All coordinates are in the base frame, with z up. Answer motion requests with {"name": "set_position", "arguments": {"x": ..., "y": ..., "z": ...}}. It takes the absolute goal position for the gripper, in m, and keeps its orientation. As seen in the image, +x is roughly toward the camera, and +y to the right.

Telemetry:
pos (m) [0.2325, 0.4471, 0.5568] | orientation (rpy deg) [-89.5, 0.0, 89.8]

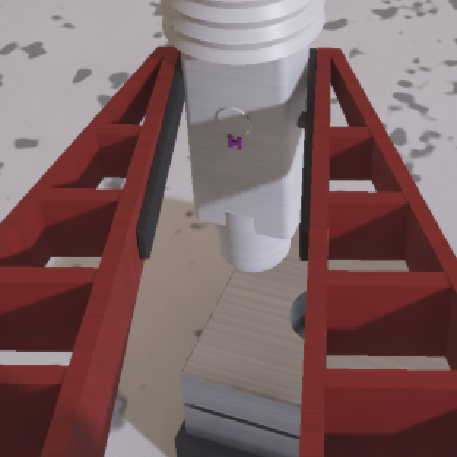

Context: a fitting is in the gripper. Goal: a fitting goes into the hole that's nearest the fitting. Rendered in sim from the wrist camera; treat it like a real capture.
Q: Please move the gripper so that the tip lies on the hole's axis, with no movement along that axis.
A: {"name": "set_position", "arguments": {"x": 0.2282, "y": 0.4578, "z": 0.5568}}
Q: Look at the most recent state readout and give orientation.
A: [-89.5, 0.0, 89.8]
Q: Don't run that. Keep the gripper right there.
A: {"name": "set_position", "arguments": {"x": 0.2325, "y": 0.4471, "z": 0.5568}}
